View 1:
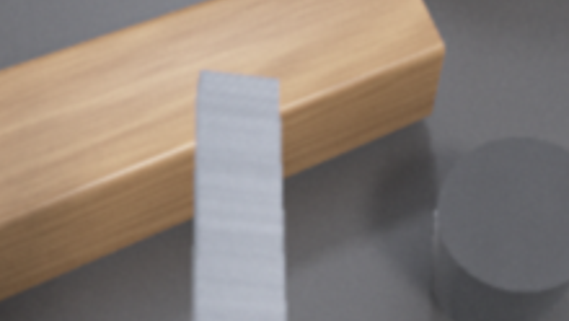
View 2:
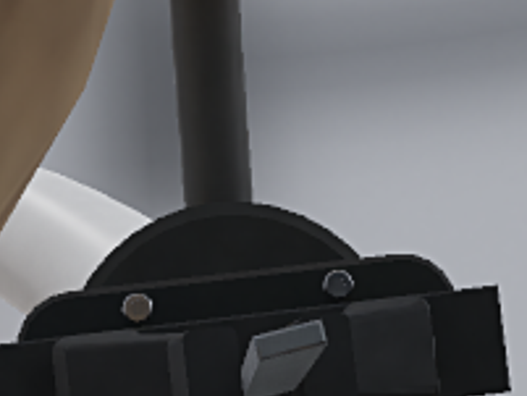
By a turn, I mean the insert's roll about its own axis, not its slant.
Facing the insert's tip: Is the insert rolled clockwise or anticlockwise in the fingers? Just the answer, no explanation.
Anticlockwise
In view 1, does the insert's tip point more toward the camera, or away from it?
Away
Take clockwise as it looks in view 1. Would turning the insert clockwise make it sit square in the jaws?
No
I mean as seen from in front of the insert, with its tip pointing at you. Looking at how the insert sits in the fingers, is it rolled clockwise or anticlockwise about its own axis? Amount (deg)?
Anticlockwise, 7.7°
